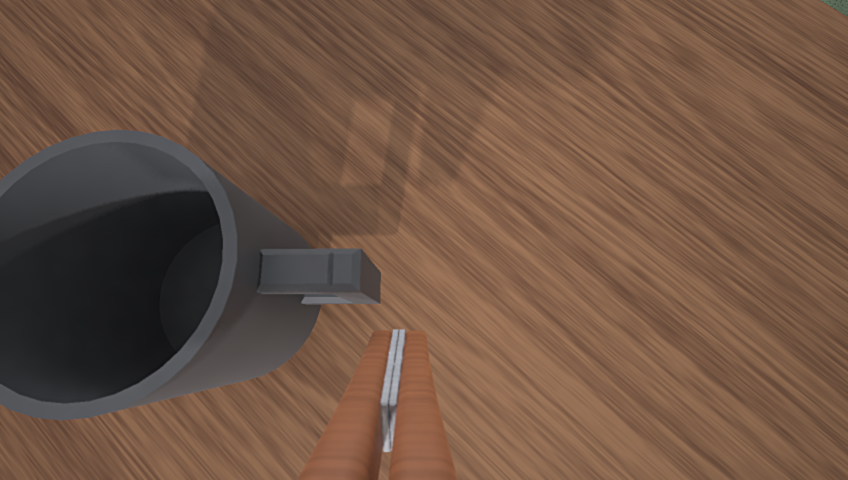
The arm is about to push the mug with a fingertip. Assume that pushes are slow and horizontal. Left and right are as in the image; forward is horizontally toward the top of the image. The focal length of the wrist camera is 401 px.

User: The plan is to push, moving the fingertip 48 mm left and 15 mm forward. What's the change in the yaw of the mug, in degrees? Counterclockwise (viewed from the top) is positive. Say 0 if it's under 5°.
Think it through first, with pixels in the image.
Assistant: The push goes from (399, 349) to (242, 299).
In the image, it goes mostly left.
The center of mass is at (213, 284). Projected to the push's height, it's at (185, 278).
The push's line passes through the center of mass.
Pushing left, through the center of mass, slides it with almost no turn.
Answer: 0

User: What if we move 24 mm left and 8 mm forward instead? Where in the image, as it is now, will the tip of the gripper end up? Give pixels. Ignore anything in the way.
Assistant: (319, 321)
